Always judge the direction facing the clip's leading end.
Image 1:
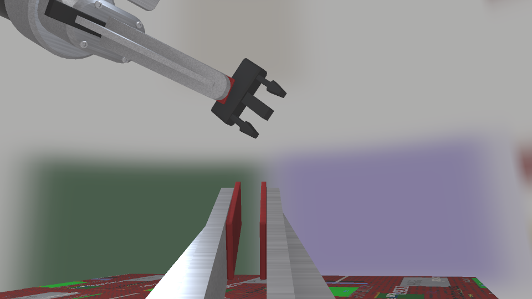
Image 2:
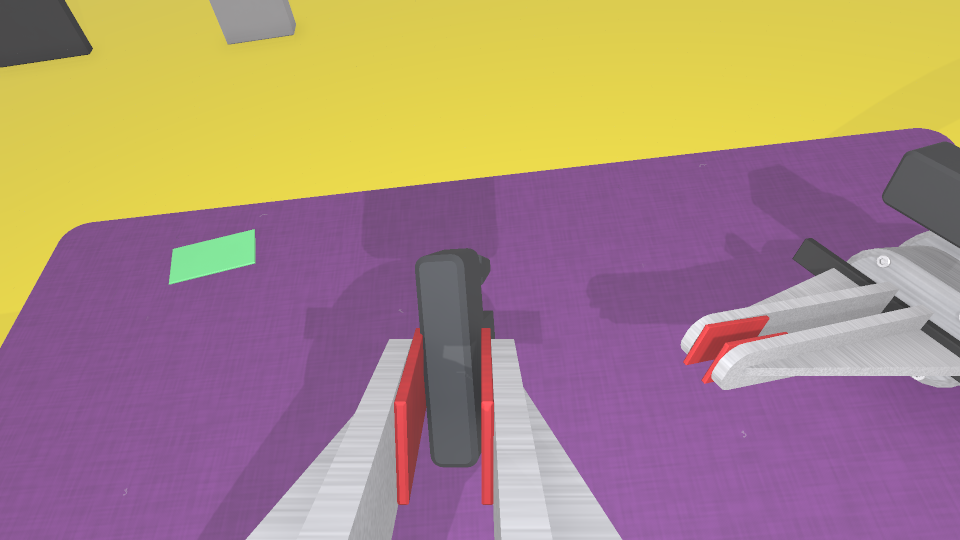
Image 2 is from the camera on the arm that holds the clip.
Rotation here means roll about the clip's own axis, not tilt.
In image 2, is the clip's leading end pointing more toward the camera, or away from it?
Away

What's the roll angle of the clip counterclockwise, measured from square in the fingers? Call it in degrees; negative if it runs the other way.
-4
